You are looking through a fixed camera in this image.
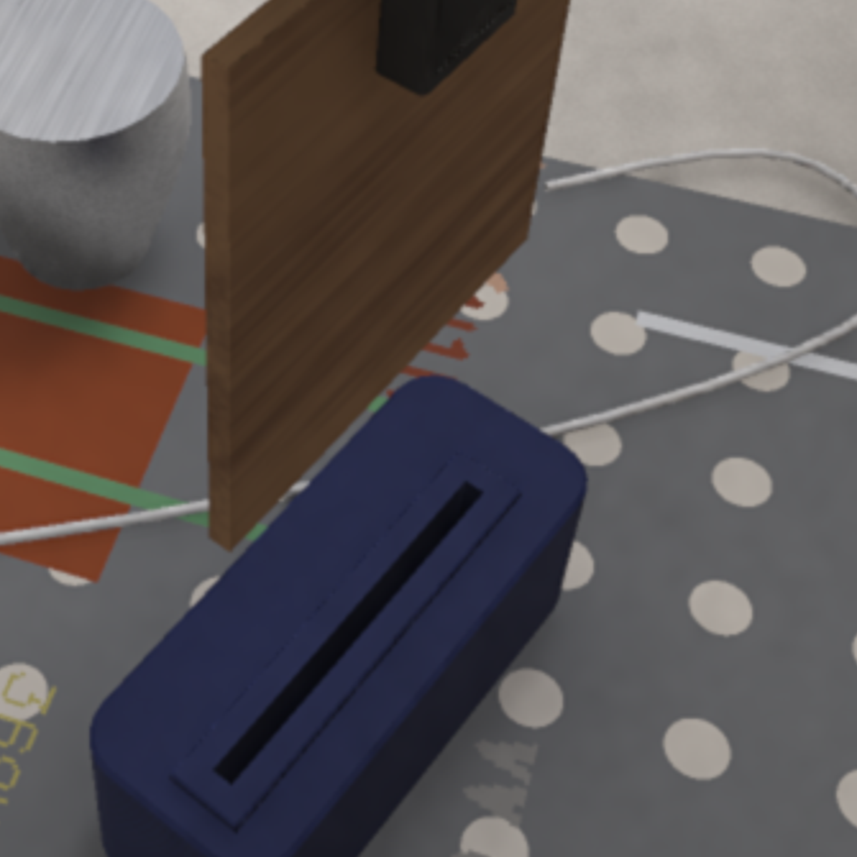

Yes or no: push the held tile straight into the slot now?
Yes. It's lined up and straight, so guide it straight in.
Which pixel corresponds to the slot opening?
(355, 623)
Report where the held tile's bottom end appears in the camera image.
(378, 379)
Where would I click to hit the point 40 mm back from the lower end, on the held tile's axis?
(400, 161)
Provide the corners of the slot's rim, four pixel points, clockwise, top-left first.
(465, 480), (484, 492), (231, 785), (212, 770)
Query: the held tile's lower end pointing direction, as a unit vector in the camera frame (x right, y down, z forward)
[0.03, 0.68, 0.73]
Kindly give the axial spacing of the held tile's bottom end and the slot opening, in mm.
61.5 mm
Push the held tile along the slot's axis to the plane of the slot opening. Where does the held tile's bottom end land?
(354, 623)
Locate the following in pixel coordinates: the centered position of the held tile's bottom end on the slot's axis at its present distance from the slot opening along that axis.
(380, 378)
